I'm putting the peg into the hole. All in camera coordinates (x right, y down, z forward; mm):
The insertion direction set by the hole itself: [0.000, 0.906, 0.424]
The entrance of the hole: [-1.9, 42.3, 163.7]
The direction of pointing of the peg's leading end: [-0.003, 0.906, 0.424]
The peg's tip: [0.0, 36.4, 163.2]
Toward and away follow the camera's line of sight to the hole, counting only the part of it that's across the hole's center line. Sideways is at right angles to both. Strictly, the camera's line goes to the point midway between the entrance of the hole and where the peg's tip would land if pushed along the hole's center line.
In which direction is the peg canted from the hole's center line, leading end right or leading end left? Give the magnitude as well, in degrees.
left, 0.1°
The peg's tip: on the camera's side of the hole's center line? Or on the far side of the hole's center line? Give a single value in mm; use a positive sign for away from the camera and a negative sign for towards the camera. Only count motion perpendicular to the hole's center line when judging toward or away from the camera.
2.0
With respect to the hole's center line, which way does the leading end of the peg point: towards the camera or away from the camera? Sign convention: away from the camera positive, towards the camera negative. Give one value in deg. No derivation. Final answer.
0.0
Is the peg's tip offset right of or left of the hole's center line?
right
